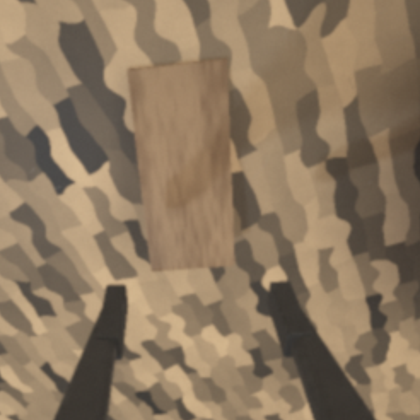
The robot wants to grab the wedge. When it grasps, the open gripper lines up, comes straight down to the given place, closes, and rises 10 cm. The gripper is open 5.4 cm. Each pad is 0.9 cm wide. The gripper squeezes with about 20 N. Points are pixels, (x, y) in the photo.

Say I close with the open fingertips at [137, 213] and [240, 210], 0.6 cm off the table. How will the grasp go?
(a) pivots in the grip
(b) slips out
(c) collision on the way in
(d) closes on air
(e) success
e
